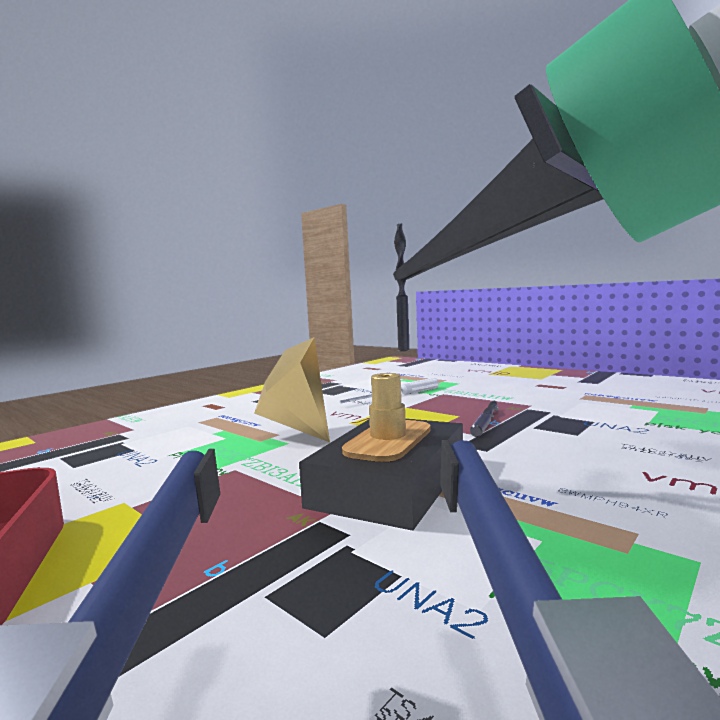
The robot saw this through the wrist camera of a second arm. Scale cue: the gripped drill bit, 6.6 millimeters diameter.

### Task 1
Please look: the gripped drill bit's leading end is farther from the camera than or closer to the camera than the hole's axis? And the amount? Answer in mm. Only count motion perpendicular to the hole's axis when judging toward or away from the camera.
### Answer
Unclear from this view: probably between 14 mm closer and 1 mm closer. I'd look again from closer, or from another side.
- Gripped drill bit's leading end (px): (403, 350)
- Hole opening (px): (385, 375)
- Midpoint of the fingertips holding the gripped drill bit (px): (398, 277)
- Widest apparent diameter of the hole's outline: 13 px
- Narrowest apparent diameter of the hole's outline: 2 px
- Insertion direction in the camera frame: [0.05, 0.99, 0.15]
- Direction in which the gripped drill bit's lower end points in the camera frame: [0.05, 0.99, 0.15]
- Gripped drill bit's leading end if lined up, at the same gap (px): (384, 349)
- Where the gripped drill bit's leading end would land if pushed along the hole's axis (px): (404, 376)
